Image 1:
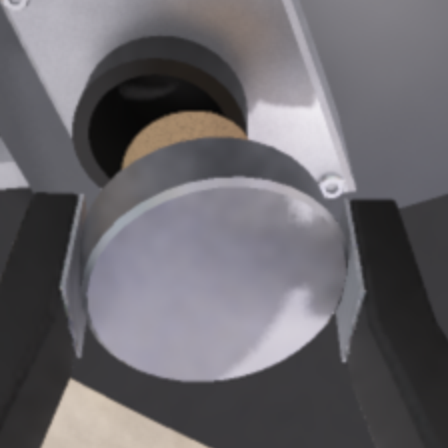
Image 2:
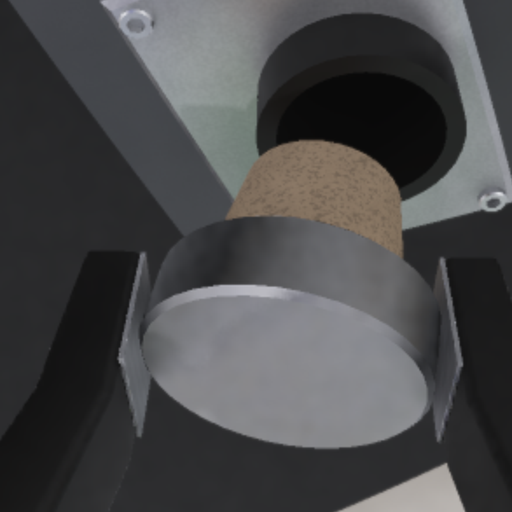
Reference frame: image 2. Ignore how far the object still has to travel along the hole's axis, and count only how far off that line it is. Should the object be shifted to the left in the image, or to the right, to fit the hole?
It should be shifted to the right.
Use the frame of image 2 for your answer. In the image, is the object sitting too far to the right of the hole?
No
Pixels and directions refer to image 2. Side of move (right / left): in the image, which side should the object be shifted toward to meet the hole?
Right
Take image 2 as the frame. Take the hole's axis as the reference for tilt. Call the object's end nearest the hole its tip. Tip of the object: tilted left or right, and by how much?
Right by 11°
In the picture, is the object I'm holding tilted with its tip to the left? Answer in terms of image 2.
No
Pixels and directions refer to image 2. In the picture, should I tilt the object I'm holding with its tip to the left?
Yes
